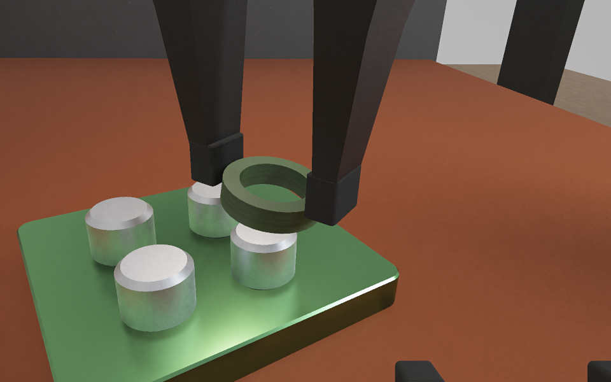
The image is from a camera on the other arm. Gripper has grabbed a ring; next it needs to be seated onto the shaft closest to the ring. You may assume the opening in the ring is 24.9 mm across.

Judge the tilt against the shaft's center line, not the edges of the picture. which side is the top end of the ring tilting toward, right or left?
right
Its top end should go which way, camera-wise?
Away from the camera.
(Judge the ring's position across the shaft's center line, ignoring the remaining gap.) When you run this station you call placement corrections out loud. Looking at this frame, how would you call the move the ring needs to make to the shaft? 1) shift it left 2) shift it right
1
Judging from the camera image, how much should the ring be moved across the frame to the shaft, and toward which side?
2.5 mm toward the left
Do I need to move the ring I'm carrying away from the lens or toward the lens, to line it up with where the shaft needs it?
I need to move it toward the lens.
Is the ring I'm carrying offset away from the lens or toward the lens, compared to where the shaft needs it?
It's offset away from the lens.
